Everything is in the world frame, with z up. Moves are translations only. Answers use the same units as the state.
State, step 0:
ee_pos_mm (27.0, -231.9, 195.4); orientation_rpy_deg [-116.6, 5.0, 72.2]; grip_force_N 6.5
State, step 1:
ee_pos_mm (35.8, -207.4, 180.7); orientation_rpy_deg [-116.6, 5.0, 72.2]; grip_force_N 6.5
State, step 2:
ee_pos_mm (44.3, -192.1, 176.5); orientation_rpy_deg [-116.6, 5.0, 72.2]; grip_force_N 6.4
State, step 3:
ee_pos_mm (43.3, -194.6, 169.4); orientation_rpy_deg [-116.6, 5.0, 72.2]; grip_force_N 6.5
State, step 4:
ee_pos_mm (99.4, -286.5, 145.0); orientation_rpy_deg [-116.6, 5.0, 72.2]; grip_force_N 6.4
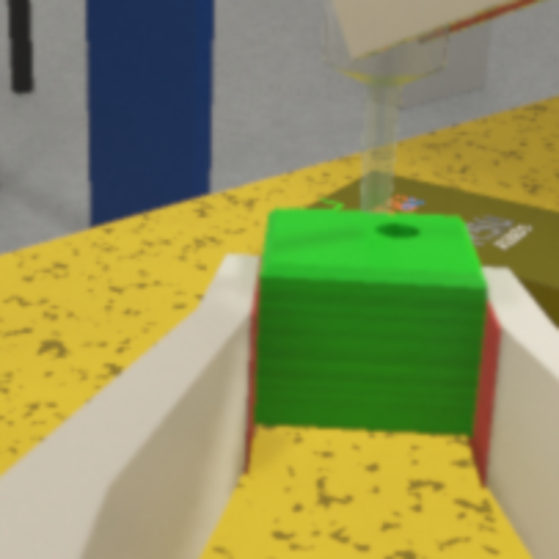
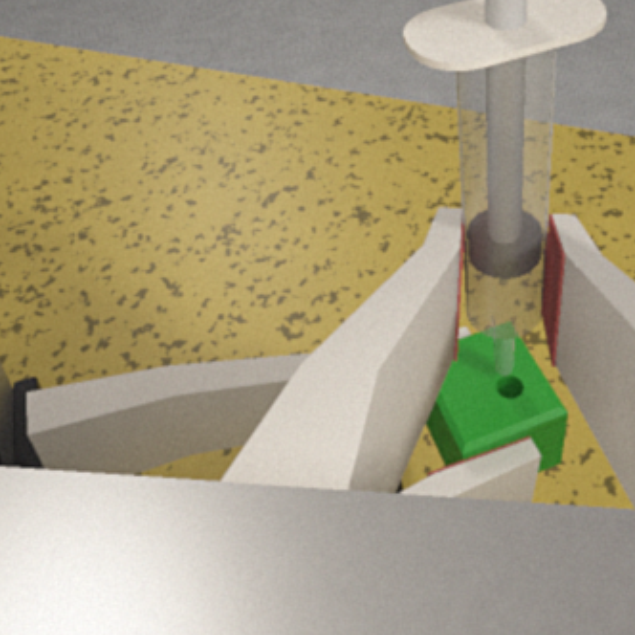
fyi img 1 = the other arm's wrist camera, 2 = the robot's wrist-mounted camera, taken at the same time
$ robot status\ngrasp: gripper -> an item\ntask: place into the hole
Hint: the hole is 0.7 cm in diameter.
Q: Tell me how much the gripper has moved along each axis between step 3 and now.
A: (56.1, -91.9, -24.4)
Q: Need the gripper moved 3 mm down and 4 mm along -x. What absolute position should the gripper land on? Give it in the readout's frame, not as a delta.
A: (95.4, -286.5, 142.0)
